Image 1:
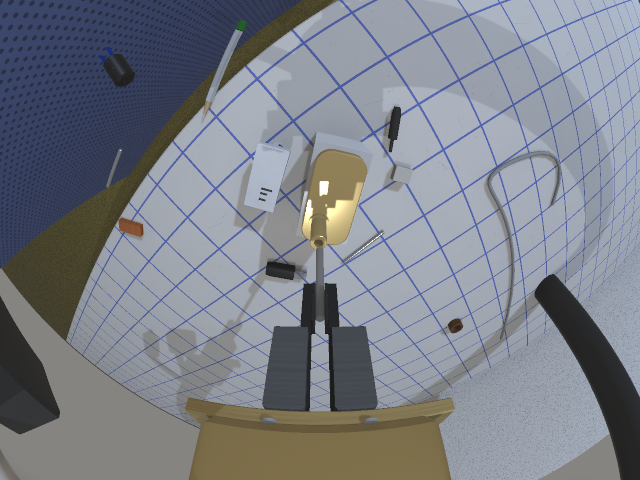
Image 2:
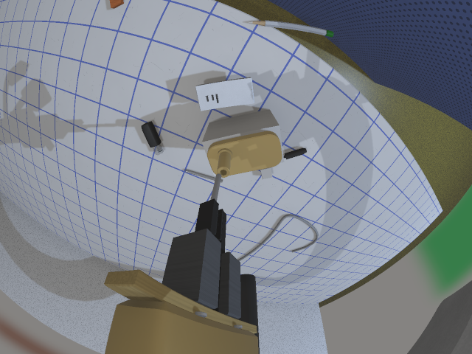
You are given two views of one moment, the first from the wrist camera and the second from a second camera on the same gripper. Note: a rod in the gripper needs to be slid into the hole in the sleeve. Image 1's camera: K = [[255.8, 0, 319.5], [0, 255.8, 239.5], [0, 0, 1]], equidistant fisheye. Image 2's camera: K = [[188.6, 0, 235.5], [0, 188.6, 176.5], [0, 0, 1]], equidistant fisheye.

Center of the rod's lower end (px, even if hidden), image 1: (319, 249)
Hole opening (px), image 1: (318, 243)
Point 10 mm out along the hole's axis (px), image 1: (318, 251)
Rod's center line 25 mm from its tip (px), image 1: (319, 273)
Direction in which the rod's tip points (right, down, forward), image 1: [0.00, -0.57, 0.82]
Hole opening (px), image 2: (223, 172)
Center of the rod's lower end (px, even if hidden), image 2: (218, 175)
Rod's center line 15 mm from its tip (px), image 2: (216, 186)
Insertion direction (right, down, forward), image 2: [0.00, -0.58, 0.81]
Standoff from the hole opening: 0 mm
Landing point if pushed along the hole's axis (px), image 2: (218, 175)
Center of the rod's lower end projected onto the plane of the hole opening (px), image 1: (319, 249)
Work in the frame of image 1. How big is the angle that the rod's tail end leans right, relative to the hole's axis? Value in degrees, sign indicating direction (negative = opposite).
0
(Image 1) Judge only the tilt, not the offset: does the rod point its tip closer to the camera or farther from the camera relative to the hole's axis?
Closer
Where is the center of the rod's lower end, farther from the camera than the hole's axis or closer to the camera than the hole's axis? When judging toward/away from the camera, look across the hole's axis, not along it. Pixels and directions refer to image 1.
Farther
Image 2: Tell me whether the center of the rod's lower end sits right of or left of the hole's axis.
Left
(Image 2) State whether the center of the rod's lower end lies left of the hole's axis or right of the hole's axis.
Left
